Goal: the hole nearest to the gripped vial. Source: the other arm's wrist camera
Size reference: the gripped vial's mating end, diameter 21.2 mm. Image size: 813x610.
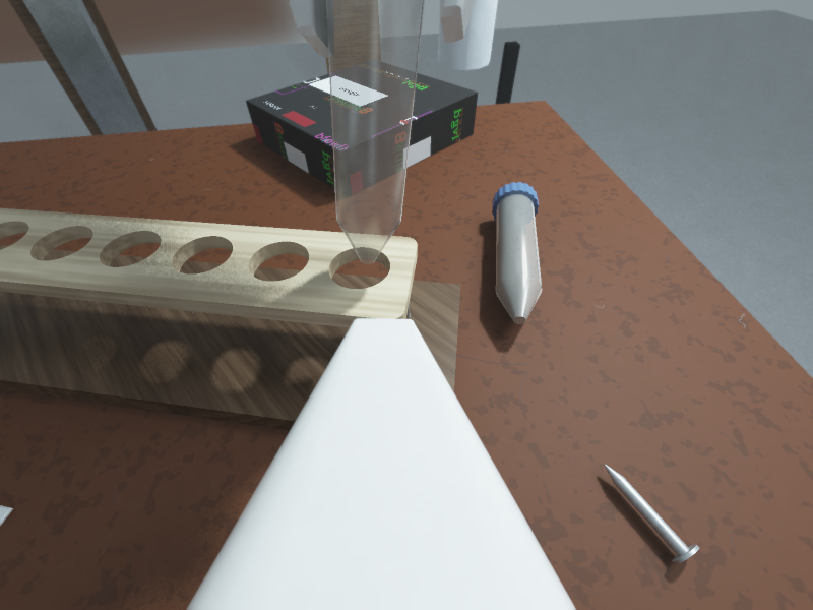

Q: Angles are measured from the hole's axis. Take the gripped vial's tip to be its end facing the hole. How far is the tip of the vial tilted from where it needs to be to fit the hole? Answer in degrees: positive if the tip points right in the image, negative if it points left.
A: -6°
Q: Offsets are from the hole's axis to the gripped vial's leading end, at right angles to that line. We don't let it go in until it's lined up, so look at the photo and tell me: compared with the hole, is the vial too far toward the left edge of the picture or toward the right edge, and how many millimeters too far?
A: Toward the right edge, 3.2 mm
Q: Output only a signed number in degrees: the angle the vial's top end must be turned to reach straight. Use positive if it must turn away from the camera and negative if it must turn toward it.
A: 2
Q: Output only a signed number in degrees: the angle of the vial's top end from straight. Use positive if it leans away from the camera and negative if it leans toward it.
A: -2
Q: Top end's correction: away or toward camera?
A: away
